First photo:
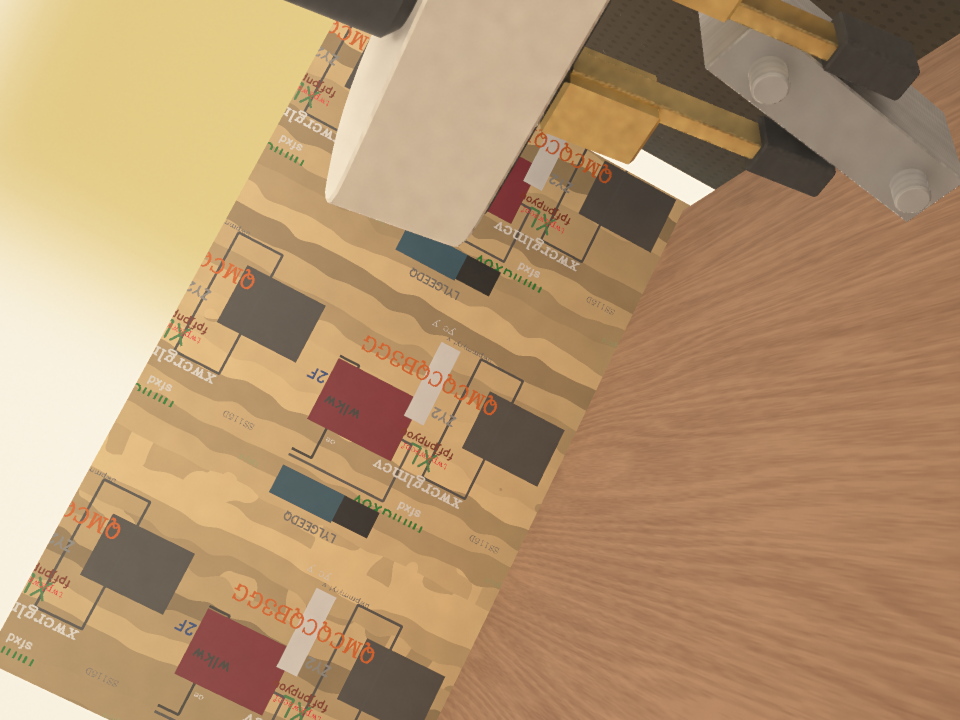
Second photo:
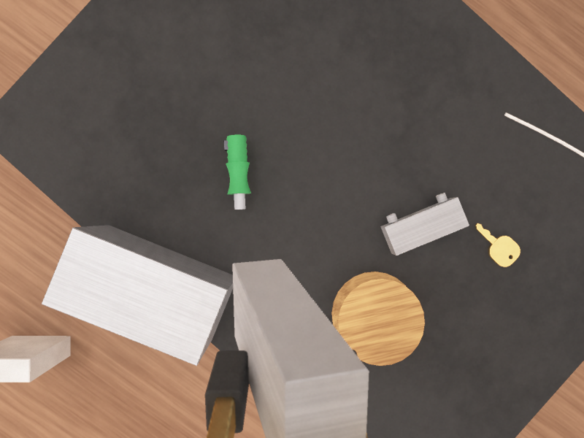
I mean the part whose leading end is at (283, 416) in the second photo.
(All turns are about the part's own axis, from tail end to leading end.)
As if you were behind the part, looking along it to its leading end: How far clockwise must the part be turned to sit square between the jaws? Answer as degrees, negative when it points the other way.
+15
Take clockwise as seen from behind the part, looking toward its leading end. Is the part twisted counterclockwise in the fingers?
yes
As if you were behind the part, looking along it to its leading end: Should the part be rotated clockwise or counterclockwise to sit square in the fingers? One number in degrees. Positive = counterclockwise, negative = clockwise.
-15
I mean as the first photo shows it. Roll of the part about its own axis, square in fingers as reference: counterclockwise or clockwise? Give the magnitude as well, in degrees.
15° clockwise
